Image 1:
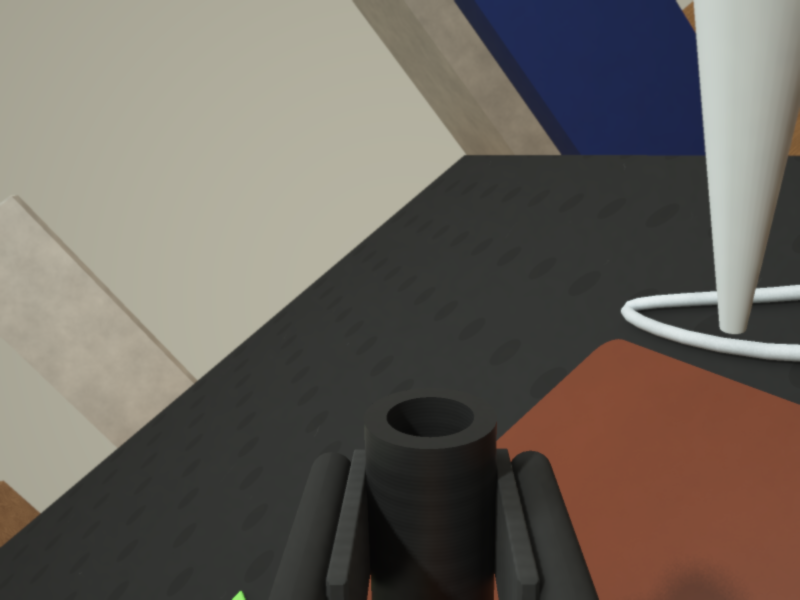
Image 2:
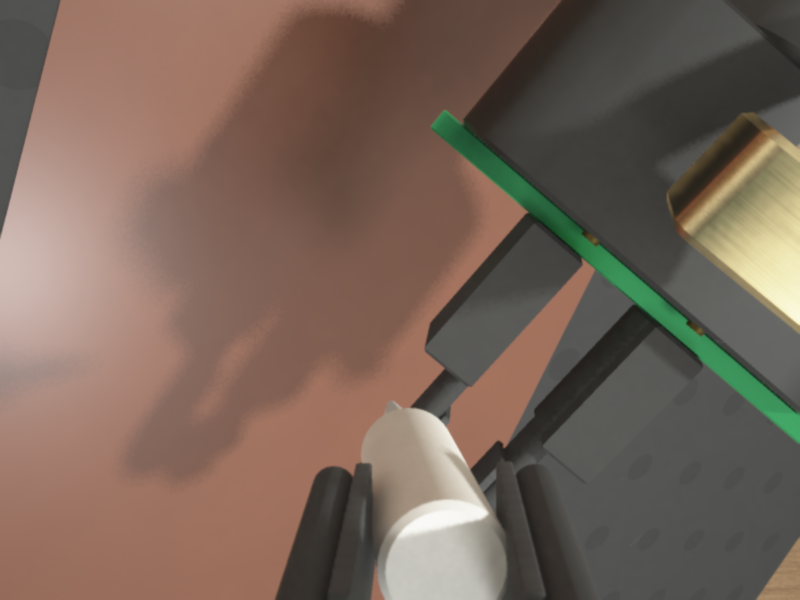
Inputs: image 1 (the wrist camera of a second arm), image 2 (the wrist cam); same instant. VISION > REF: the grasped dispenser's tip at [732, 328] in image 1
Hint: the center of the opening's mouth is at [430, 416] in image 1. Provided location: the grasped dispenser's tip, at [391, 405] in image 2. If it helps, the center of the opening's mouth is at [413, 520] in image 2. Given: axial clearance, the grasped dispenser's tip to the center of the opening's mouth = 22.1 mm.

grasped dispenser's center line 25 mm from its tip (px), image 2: [401, 434]

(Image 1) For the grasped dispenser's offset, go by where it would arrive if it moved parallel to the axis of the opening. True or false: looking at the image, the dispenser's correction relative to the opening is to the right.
False

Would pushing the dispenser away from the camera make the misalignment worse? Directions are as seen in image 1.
No

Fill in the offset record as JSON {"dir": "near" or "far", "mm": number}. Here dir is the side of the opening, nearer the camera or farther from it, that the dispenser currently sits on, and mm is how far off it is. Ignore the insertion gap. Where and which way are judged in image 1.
{"dir": "near", "mm": 21}
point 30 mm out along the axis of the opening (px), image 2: [410, 574]
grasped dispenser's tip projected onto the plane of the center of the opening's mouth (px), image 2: [395, 382]
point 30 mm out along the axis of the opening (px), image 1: [427, 197]

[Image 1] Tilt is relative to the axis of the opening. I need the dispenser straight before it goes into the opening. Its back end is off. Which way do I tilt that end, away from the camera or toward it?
Away from the camera.
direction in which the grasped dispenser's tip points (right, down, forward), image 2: [-0.10, -0.10, 0.99]
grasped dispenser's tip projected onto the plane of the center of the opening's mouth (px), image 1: [709, 530]

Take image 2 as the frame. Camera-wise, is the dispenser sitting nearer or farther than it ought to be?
nearer

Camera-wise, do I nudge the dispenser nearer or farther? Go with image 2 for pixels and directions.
farther

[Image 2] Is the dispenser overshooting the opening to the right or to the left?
left

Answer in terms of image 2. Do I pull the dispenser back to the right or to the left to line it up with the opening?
right

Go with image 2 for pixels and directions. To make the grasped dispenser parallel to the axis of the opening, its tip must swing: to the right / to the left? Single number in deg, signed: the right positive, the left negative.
7

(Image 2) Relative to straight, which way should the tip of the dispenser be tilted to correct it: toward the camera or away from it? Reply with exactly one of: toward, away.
toward

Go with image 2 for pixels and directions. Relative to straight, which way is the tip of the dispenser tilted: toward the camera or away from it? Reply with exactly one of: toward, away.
away
